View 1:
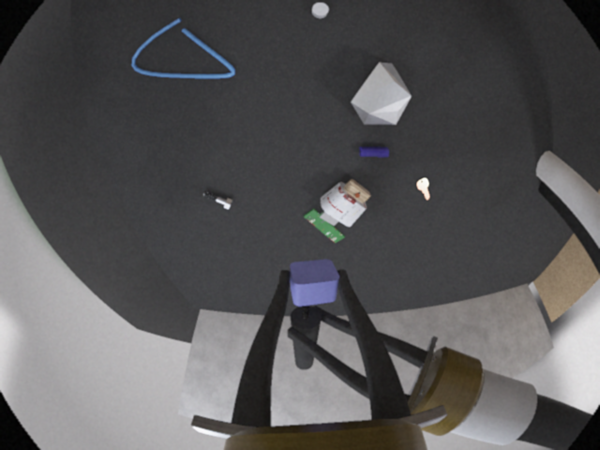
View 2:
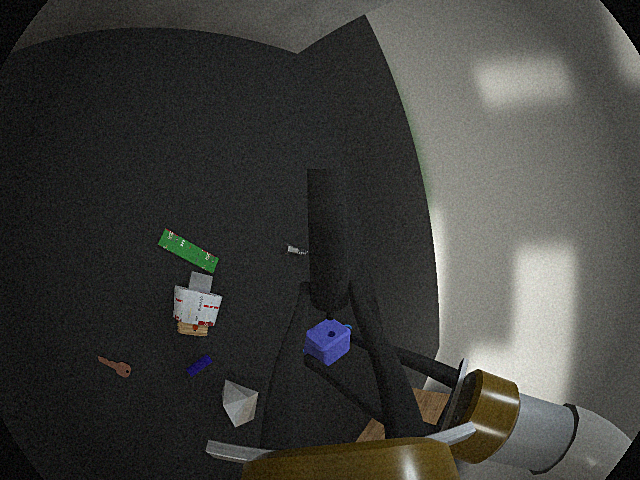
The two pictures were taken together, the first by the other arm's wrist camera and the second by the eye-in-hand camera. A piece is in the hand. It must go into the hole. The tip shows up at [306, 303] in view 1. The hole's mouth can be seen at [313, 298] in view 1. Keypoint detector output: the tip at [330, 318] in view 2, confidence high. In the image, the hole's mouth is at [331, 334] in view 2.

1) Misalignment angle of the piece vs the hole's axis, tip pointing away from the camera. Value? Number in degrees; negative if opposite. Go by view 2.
0
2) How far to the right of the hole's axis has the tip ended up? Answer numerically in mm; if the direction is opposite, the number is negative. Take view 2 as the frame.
-1
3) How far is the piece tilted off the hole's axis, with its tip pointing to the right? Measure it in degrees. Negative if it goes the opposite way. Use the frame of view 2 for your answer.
+1
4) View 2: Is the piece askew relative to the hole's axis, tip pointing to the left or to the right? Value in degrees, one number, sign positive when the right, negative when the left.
+1
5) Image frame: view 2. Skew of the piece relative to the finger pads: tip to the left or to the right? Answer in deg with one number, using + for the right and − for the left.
+1
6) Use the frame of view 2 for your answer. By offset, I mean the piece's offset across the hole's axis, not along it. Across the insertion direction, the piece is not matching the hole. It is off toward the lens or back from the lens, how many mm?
Back from the lens, 7 mm.
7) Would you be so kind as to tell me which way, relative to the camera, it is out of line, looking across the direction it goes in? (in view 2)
Away from the camera
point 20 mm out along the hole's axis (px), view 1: [311, 314]
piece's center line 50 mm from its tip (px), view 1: [305, 335]
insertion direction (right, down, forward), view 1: [0.02, -0.89, -0.45]
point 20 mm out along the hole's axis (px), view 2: [330, 315]
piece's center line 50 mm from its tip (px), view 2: [328, 262]
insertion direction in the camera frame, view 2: [0.02, 0.93, 0.38]
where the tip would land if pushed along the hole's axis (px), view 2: [330, 328]
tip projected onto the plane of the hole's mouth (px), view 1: [306, 294]
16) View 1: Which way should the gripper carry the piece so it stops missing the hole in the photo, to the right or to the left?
It should carry it to the right.
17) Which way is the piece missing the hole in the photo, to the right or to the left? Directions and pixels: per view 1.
It's missing it to the left.
